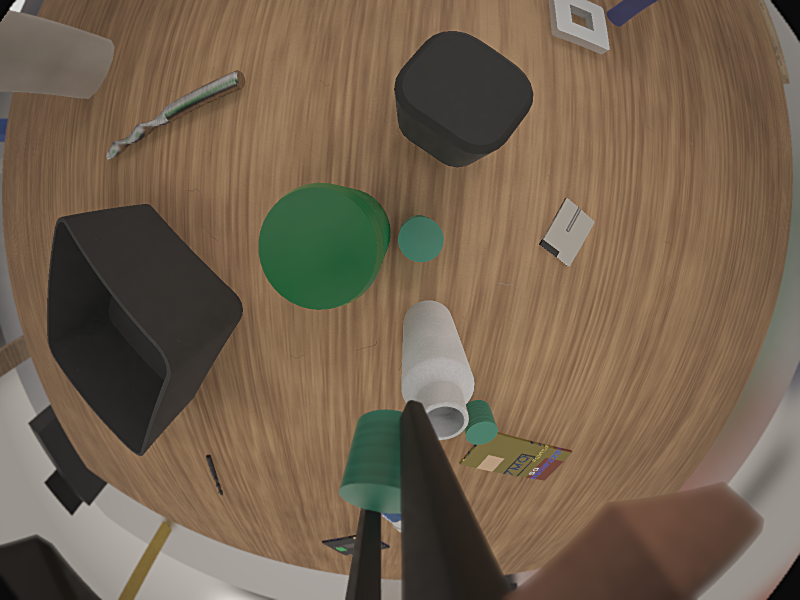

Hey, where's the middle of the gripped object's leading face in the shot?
[391, 430]
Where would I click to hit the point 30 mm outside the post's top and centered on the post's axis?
[453, 498]
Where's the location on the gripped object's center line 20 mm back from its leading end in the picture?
[381, 492]
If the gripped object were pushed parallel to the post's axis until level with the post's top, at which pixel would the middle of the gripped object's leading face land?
[393, 409]
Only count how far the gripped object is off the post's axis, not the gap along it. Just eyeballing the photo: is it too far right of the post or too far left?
It's too far left.
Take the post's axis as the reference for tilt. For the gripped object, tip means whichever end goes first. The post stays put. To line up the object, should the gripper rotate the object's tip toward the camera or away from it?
Rotate the tip 11.5° away from the camera.
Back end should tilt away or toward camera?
toward
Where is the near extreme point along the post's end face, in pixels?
[443, 402]
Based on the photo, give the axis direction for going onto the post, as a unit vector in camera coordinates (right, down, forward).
[0.04, -0.32, 0.95]
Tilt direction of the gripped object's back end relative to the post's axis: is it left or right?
left
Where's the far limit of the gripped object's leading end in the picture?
[395, 448]
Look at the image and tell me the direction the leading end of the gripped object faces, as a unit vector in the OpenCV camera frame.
[0.12, -0.50, 0.86]
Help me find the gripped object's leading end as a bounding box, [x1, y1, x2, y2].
[356, 408, 427, 448]
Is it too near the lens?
Yes
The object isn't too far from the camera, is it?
No, it isn't.
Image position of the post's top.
[443, 422]
